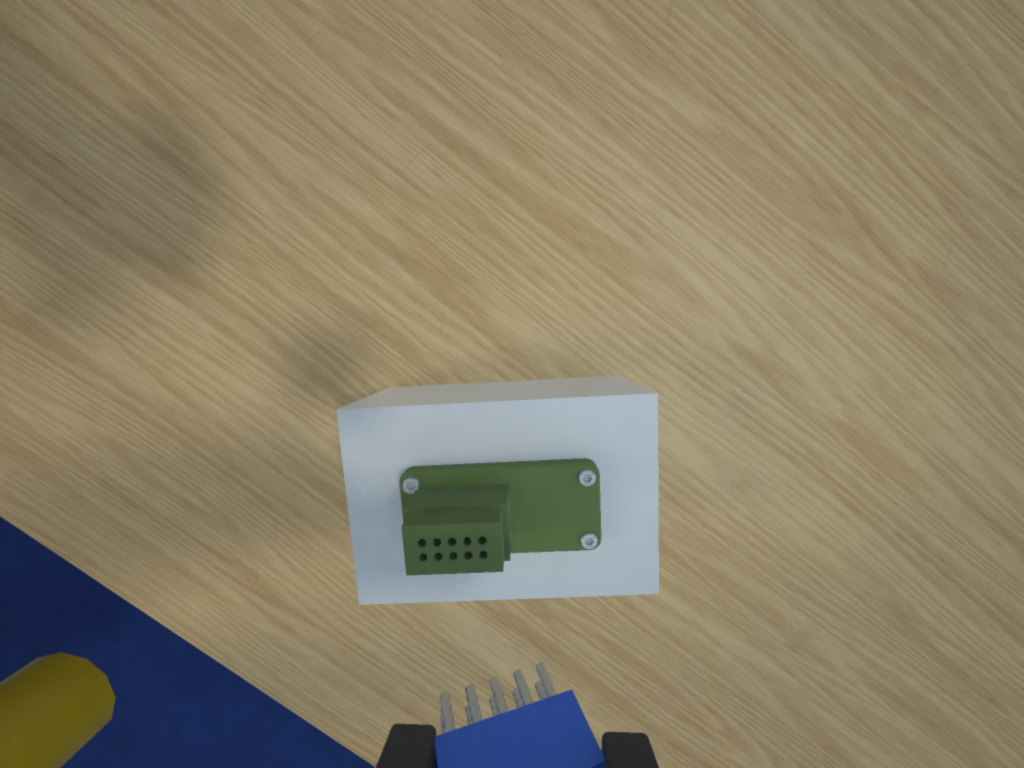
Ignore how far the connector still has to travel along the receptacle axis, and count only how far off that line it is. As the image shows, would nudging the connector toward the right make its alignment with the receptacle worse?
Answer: Yes
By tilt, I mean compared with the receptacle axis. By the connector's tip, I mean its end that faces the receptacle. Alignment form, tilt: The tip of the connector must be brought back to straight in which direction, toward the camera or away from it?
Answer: The tip must be brought back 3.4° away from the camera.
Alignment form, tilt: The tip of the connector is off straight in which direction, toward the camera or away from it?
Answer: The tip is off straight by 3.4° toward the camera.
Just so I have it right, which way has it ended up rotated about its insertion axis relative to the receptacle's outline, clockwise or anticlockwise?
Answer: Clockwise
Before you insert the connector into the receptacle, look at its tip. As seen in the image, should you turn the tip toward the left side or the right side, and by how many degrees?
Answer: The right side, 20.9 degrees
